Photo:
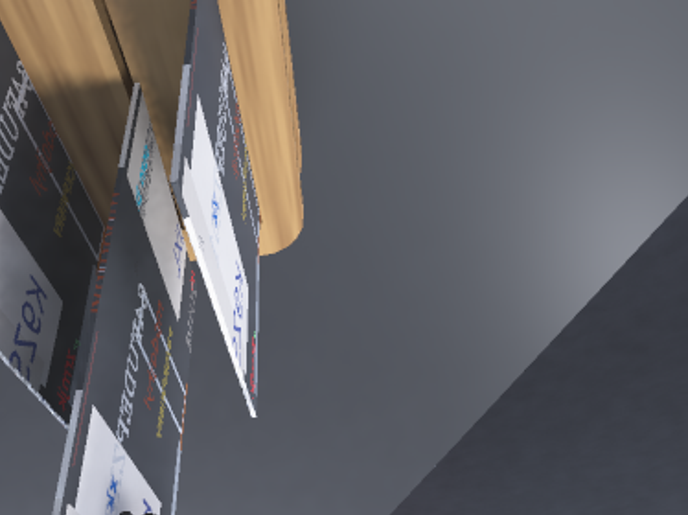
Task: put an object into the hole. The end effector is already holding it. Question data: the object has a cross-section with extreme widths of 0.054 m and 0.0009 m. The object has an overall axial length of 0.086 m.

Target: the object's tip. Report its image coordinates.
[171, 201]

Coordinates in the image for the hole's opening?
[141, 120]

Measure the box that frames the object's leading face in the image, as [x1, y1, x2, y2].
[136, 89, 196, 281]

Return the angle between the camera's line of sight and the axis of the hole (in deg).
36.8°

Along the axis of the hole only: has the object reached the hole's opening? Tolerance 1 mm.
yes

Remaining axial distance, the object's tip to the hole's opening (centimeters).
0.06 cm

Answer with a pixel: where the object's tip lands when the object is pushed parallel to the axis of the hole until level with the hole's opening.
[171, 199]

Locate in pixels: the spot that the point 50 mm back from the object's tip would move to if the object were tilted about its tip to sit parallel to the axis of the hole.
[149, 397]

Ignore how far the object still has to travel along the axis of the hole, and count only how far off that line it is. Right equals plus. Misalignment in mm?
7.8 mm

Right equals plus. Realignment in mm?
-7.8 mm

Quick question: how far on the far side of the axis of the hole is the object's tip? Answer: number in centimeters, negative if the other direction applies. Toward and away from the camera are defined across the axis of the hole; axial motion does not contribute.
1.73

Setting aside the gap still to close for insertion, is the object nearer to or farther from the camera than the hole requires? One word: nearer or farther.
farther

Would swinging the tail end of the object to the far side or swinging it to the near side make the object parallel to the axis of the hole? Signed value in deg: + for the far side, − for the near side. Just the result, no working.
-1.3

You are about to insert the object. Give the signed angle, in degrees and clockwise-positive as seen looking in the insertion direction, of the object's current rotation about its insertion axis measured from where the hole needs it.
+3.5°

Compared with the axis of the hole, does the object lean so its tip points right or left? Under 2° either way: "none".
none
